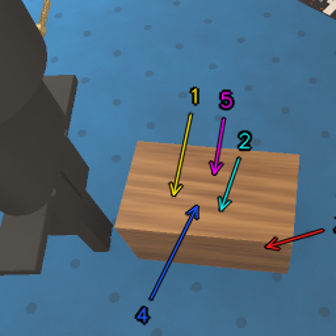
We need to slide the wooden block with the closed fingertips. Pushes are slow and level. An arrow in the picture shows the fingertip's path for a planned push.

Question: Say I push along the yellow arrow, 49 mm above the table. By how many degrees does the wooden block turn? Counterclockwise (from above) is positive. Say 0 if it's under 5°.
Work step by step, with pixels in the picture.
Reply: The push goes from (190, 114) to (173, 194).
In the picture, it goes mostly down.
The center of mass is at (214, 209). Projected to the push's height, it's at (211, 195).
The push's line passes left of the center of mass.
Pushing down, left of the center of mass, turns it counterclockwise.
Answer: 33
